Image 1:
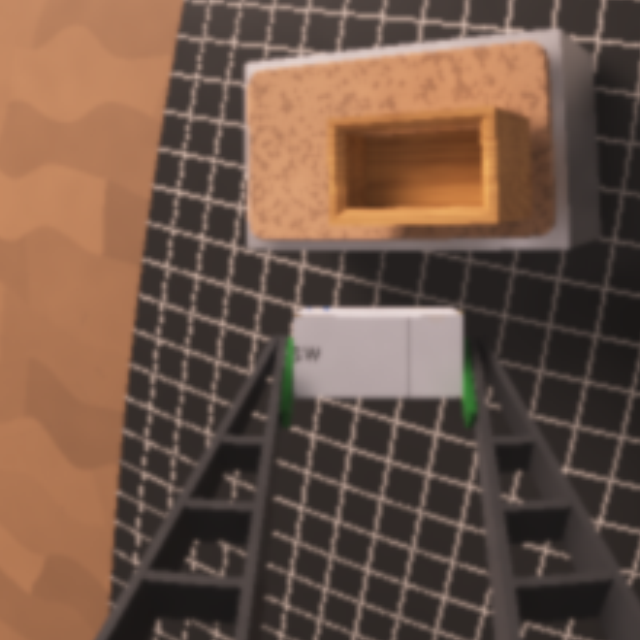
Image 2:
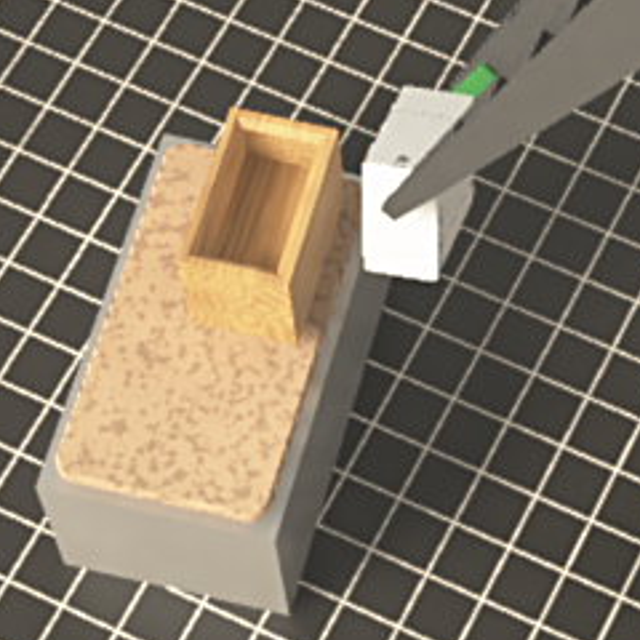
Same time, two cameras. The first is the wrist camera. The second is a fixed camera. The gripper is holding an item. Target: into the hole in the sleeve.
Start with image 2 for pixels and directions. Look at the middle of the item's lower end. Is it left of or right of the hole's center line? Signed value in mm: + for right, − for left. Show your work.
Leading end at (419, 234), hole at (258, 194)
Gap along the axis ≈ 7.8 mm
Pushed straight in, it lands at (420, 250)
Its miss has a component of 154.7 px right
Scale that way ≈ 4.32 px/mm
Offset = 154.7 / 4.32 = 35.8 mm
Answer: 35.8

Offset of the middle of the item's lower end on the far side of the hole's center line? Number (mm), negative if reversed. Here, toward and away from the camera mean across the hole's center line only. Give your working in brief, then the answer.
Image 2: leading end at (419, 234), hole at (258, 194)
Image 1: leading end at (378, 344), hole at (408, 168)
Let g be the gap along the axis, d the offset away from image 2's camera, and s the offset to the right in image 2
s ≈ 35.8 mm
In image 2 it looks -14.5 mm out along the axis: 0.5 g + 0.86 d - 0.05 s = -14.5
In image 1 it looks 3.8 mm out along the axis: 0.39 g - 0.82 d - 0.42 s = 3.8
Solving: g = 7.7 mm, d = -19.3 mm
Answer: -19.3

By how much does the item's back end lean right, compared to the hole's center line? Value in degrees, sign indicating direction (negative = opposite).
4

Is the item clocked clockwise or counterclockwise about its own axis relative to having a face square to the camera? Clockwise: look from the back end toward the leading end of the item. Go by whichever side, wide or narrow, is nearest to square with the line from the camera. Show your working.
Across its leading end, its midline runs from (385, 228) to (454, 239)
Square to the camera, that would run from (383, 234) to (455, 234)
So it's rolled about 15° clockwise
Answer: Clockwise

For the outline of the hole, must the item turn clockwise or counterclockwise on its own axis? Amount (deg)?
0°

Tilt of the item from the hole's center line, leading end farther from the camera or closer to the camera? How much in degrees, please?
26° closer

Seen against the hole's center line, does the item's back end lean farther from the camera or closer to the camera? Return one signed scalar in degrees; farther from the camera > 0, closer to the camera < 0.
26
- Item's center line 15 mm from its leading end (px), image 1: (378, 350)
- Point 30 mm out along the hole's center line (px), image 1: (349, 163)
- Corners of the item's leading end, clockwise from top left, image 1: (306, 308), (450, 308), (450, 378), (306, 378)
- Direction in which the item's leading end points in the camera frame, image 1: [0.00, 0.19, 0.98]
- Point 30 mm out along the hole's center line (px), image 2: (248, 128)
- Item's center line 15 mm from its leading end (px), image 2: (419, 179)
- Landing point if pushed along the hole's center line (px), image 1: (392, 338)

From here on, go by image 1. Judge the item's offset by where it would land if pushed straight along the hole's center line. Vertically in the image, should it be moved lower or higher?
Higher

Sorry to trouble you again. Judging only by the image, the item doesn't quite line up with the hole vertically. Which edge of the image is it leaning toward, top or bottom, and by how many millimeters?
Bottom, 39.1 mm
